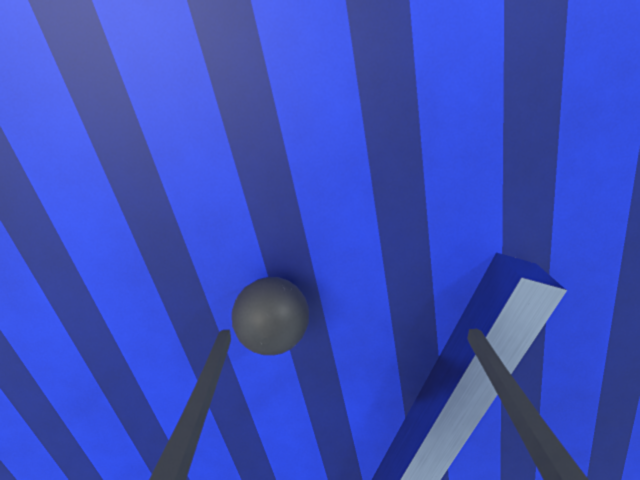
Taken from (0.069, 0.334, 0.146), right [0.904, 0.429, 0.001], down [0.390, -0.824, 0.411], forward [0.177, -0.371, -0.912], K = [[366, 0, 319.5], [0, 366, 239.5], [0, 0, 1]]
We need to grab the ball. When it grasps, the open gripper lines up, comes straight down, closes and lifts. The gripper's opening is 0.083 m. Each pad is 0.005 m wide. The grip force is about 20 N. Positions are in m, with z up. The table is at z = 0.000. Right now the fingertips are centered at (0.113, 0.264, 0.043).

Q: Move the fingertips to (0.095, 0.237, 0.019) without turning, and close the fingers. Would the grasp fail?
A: No.

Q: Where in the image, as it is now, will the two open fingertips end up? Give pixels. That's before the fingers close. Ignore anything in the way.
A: (180, 330) and (374, 329)

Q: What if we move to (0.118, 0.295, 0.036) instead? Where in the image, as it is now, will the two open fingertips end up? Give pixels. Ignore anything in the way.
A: (280, 258) and (525, 257)

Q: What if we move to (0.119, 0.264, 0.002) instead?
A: (261, 279) and (444, 279)

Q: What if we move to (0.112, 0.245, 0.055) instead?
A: (200, 397) and (444, 396)

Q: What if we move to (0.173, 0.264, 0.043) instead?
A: (380, 389) and (600, 388)

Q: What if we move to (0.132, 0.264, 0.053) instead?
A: (276, 371) and (524, 370)

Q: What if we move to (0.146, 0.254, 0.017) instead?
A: (306, 339) and (494, 338)

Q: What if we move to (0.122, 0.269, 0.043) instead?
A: (258, 332) and (496, 331)
